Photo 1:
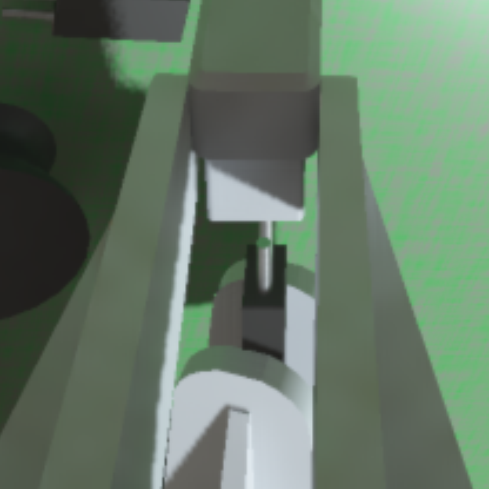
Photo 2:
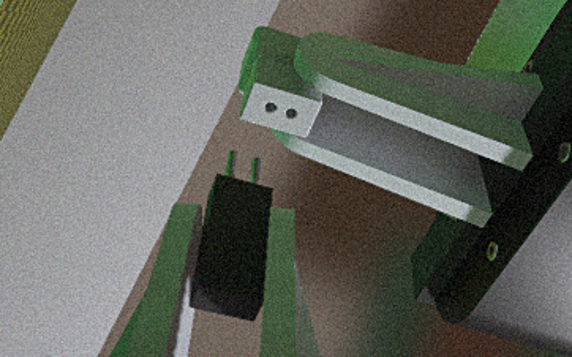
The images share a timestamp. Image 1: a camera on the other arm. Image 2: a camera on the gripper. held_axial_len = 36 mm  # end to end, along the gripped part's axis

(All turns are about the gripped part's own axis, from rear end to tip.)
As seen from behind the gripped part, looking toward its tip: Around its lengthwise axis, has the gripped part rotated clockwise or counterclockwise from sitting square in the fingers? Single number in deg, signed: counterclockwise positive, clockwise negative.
-15

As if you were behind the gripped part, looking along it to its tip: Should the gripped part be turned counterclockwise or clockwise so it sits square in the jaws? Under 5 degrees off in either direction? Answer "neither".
counterclockwise

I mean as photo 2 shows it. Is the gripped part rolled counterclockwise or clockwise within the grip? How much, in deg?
clockwise, 15 degrees
